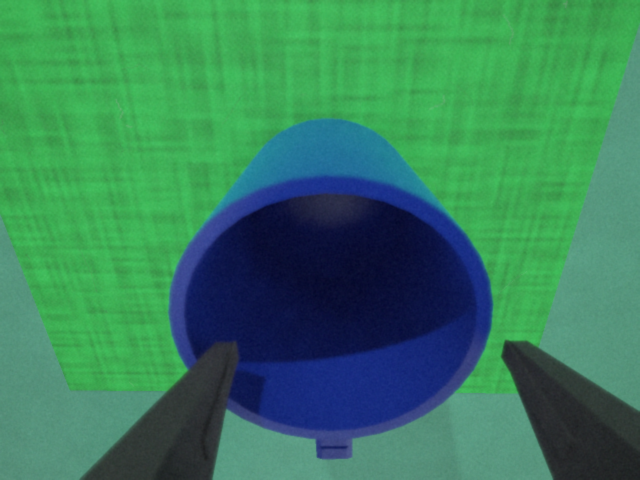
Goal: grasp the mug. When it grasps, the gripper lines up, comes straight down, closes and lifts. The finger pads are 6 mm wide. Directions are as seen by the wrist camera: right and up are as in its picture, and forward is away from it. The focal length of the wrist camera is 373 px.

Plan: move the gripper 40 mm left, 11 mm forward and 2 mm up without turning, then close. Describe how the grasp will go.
It's held firmly, and lifts cleanly.
